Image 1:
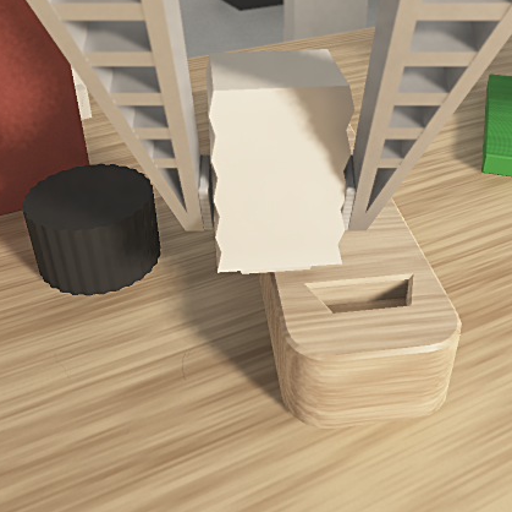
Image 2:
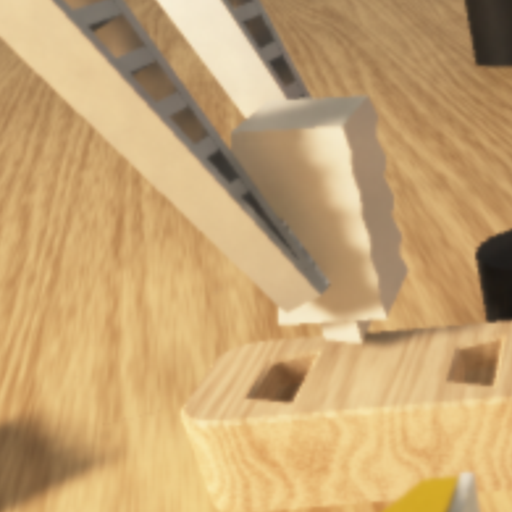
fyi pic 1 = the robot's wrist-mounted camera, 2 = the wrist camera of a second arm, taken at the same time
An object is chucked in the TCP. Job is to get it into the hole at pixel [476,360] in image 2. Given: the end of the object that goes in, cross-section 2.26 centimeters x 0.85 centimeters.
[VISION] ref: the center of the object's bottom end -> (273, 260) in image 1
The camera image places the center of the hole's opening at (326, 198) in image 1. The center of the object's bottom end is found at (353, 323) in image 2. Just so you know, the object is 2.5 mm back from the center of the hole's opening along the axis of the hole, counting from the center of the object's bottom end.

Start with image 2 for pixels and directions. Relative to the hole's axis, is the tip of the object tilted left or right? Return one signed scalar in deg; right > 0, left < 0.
-0.6
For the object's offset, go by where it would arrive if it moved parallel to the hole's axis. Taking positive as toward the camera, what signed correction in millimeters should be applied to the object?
+24.8 mm
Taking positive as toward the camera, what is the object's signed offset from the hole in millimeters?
-24.8 mm
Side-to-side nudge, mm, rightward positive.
23.5 mm
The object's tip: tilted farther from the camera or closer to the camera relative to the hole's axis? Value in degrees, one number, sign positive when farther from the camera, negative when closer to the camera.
0.7
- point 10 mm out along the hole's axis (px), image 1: (328, 165)
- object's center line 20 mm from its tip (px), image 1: (274, 184)
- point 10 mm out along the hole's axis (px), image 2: (468, 316)
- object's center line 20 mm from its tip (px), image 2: (332, 236)
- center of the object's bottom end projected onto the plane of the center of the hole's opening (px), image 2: (355, 333)
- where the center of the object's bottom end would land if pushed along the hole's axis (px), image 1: (273, 269)
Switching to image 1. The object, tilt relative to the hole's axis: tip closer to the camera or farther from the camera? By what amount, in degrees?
0.9° closer
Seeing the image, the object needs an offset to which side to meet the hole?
The right
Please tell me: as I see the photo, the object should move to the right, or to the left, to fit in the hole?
To the right
